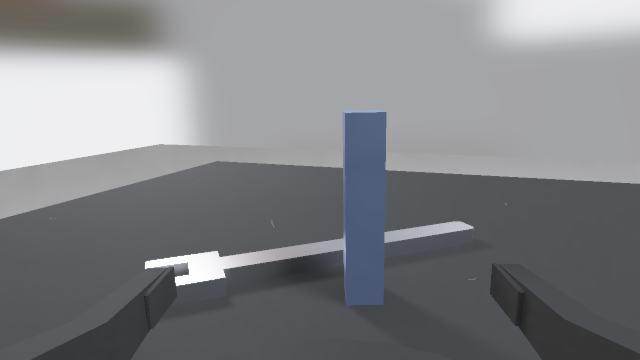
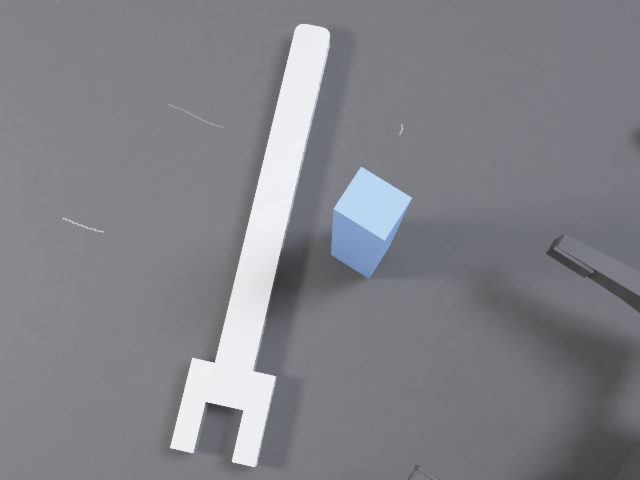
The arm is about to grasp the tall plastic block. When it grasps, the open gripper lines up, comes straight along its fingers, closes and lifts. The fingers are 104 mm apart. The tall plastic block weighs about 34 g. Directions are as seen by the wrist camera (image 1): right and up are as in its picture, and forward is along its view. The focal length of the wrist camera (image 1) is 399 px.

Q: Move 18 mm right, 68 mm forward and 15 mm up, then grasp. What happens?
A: It's held firmly, and lifts cleanly.

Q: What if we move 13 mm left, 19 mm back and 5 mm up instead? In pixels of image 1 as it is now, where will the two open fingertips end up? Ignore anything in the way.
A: (108, 280) and (473, 277)

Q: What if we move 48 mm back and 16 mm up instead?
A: (94, 262) and (590, 257)

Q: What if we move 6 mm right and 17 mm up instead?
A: (194, 230) and (509, 226)

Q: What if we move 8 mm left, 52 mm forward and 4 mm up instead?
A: (198, 244) and (423, 241)
